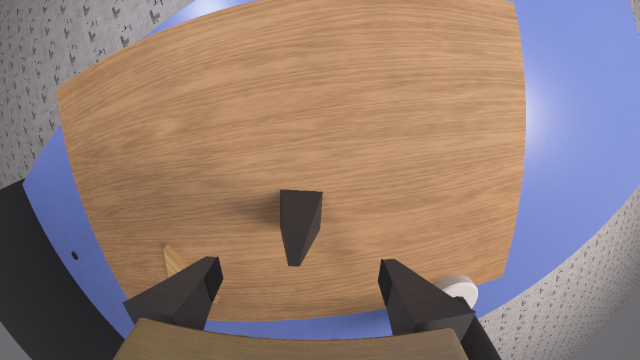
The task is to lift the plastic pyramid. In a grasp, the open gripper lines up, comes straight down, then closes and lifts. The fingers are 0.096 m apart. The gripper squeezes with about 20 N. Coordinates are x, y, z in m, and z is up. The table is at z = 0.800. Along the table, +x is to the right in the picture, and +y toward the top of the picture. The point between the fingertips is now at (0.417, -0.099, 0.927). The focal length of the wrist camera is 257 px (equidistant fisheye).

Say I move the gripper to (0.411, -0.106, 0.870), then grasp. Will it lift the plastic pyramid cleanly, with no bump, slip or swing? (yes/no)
yes

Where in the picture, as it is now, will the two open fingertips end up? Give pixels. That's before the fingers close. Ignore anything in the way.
(238, 232) and (356, 233)

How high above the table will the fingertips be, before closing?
0.070 m

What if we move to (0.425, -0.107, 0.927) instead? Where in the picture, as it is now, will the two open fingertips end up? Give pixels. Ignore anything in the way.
(235, 278) and (390, 279)

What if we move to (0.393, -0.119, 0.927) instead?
(195, 287) and (338, 295)

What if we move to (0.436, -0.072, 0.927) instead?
(245, 231) and (416, 230)

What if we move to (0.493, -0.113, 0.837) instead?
(335, 221) and (431, 218)

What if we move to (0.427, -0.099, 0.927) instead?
(237, 269) and (395, 269)

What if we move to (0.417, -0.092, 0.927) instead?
(219, 258) and (380, 261)

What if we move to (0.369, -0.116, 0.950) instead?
(150, 301) and (299, 320)

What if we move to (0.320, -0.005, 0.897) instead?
(108, 119) and (218, 106)
